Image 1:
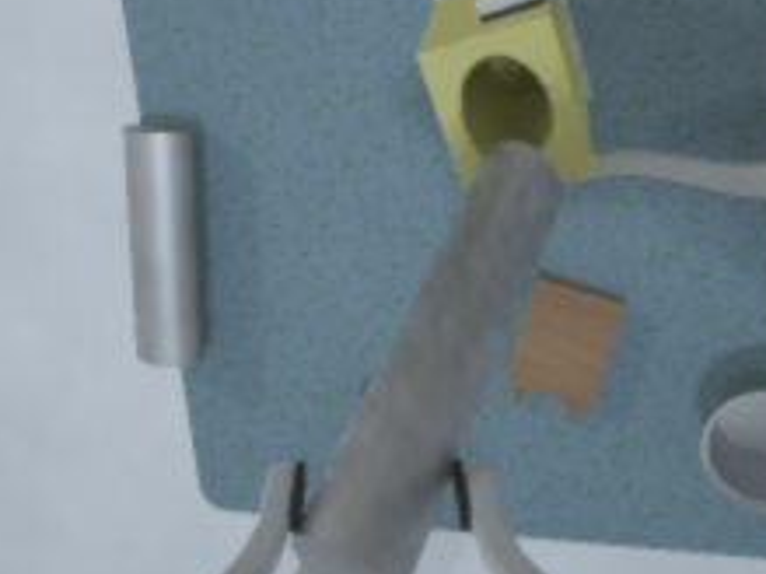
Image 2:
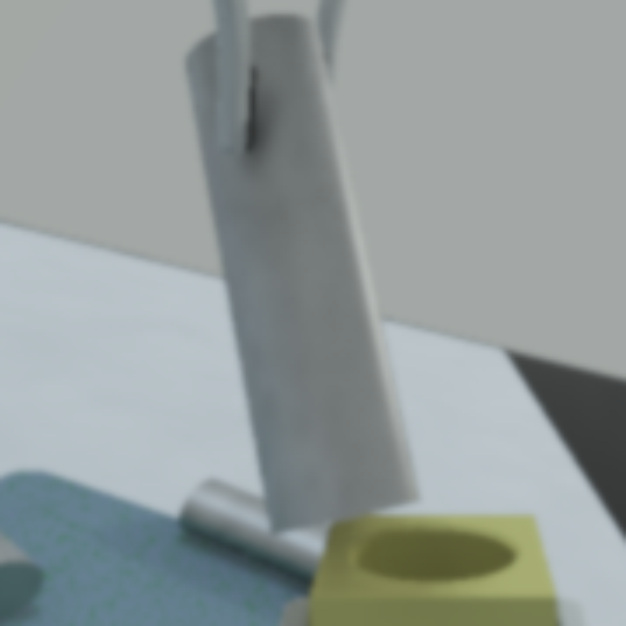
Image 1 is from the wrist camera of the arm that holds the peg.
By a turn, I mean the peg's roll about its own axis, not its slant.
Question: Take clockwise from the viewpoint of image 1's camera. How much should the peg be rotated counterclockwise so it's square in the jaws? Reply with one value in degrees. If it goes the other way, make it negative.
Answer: -8
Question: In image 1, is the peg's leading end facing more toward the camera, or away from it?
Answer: away
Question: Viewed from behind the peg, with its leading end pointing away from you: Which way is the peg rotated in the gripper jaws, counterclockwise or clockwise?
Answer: counterclockwise
